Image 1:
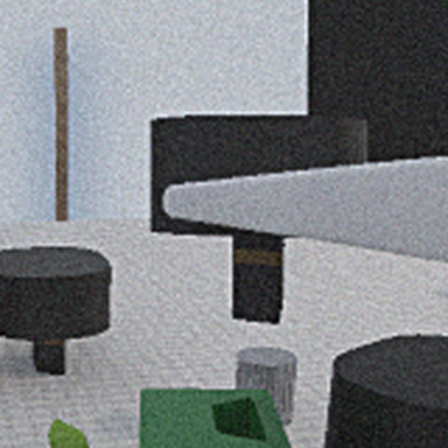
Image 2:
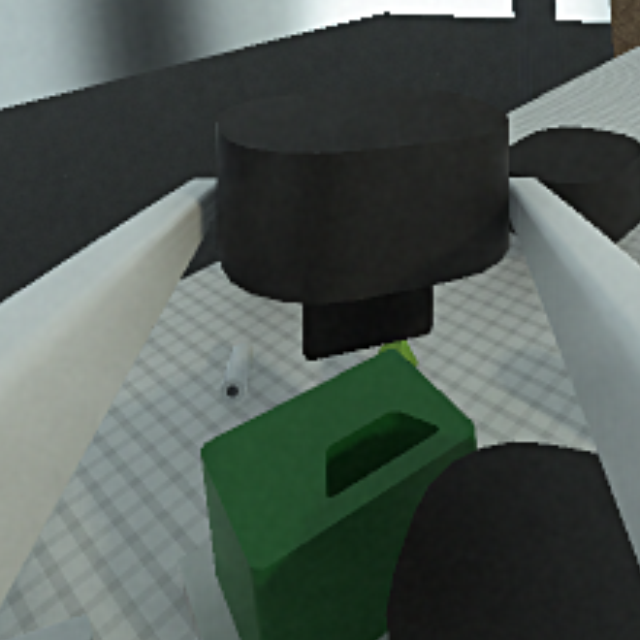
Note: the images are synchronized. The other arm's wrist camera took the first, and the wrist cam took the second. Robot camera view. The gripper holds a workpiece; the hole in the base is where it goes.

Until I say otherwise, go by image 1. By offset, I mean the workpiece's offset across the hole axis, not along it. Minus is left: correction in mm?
-3.6 mm
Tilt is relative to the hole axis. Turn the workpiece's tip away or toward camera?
away
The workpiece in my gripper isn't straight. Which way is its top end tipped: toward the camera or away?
Away from the camera.
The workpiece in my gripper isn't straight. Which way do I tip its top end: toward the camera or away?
Toward the camera.
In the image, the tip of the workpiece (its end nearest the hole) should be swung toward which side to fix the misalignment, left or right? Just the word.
left
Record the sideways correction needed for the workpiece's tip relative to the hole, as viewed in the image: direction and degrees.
Left, 2°
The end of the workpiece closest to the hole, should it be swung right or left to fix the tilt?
It should be swung left.
